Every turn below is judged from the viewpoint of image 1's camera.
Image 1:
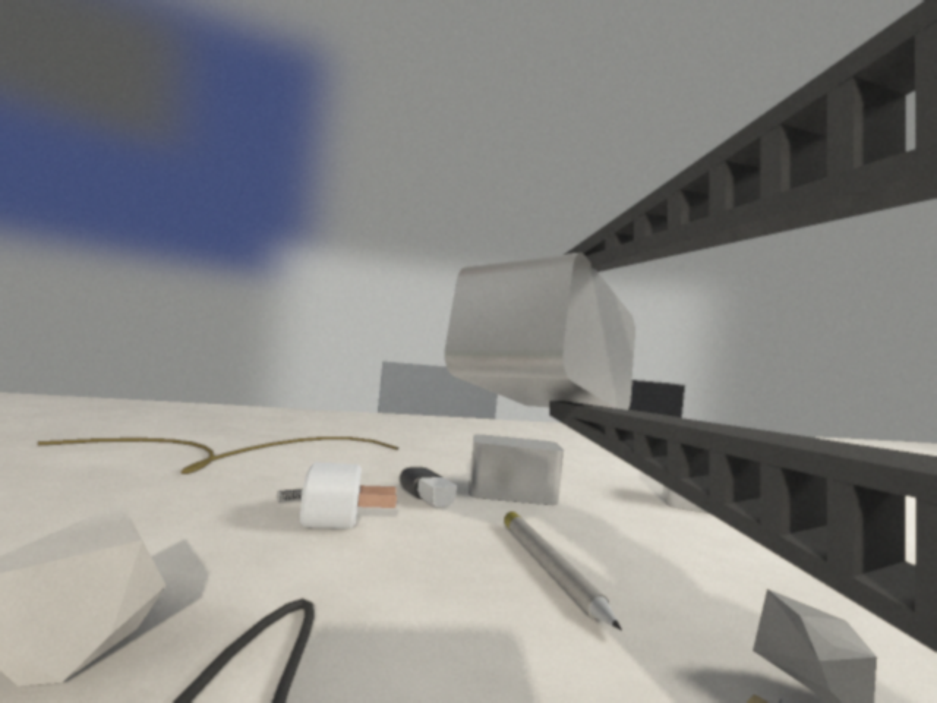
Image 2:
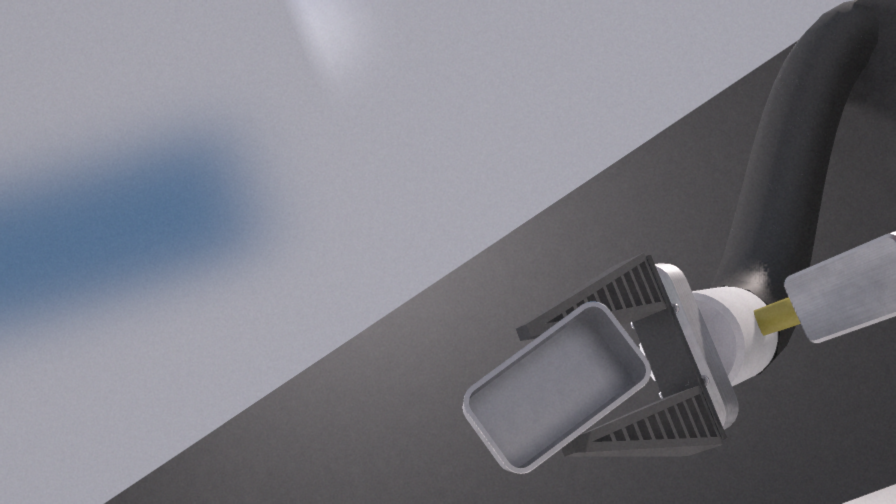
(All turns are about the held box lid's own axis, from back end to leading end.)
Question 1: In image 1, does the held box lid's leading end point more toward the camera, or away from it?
away

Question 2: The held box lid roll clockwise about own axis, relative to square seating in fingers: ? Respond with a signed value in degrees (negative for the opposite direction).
16.0
